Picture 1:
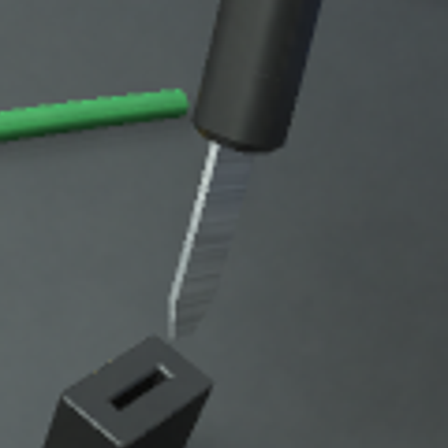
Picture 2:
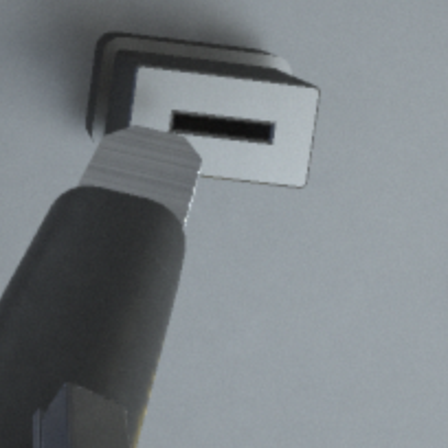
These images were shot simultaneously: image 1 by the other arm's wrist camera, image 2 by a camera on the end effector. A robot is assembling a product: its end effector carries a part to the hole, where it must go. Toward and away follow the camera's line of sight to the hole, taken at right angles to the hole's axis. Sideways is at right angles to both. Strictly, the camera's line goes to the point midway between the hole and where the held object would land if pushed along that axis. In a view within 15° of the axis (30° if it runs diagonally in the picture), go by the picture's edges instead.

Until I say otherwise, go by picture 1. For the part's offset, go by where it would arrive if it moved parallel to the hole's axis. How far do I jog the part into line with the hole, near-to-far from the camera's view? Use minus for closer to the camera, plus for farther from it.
-9.8 mm
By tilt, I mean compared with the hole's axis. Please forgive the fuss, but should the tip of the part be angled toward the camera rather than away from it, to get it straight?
No
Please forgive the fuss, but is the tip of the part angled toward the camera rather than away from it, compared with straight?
Yes
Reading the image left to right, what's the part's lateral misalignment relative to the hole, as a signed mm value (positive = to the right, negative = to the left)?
+3.4 mm
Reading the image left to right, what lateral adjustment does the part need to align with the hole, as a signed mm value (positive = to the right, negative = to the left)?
-3.4 mm
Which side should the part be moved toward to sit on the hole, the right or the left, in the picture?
left
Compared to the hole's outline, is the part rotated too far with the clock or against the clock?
with
